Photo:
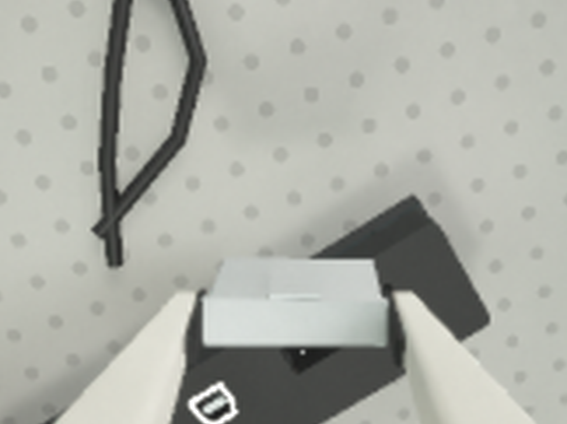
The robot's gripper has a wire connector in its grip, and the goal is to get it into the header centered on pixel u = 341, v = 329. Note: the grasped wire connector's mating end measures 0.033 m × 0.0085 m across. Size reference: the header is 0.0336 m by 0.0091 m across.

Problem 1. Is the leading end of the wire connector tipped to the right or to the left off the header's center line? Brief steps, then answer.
Leading end at (297,276)
20 mm back along its center line: (295,308)
If it were straight, that would be at (307,307)
The difference has a component of 11.2 px to the left
At about 5.07 px/mm, that's 11.2 / 5.07 = 2.2 mm
Its rear end leans asin(2.2 / 20) = 6° that way, so its leading end points to the right
Answer: right

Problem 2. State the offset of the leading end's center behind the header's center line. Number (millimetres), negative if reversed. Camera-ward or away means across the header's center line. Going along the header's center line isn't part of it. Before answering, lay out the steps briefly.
Leading end at (297,276), header at (341,329)
Gap along the axis ≈ 24.4 mm
Pushed straight in, it lands at (288,247)
Its miss has a component of 95.9 px toward the viewer
Scale that way ≈ 3.7 px/mm
Offset = 95.9 / 3.7 = 25.9 mm
Answer: -25.9

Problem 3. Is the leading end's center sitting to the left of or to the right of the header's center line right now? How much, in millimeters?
left, 5.6 mm

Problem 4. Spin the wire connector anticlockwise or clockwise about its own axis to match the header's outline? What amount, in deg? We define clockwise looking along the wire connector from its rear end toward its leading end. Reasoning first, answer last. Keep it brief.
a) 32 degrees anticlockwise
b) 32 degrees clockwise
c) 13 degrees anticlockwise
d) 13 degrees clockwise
Across its leading end, its midline runs from (223,276) to (372,277)
Matched to the header, that would run from (235,312) to (362,238)
So it's rolled about 32° clockwise
Answer: a
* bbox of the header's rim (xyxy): [278, 281, 405, 375]
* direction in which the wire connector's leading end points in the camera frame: [0.02, -0.36, 0.93]
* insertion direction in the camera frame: [-0.09, -0.35, 0.93]
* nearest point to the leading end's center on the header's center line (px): (357,367)
